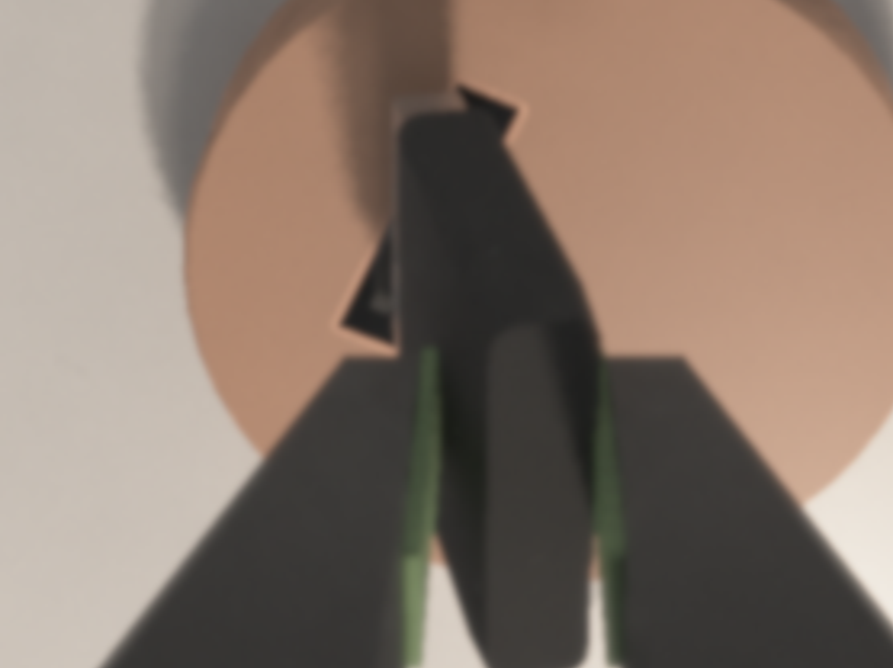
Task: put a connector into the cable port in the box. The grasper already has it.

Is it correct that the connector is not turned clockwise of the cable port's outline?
Yes
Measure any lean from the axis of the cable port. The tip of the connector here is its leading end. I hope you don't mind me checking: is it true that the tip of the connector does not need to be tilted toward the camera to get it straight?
No
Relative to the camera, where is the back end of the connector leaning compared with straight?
Toward the camera
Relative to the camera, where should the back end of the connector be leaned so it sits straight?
Away from the camera
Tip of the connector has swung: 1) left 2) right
1
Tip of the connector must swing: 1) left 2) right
2
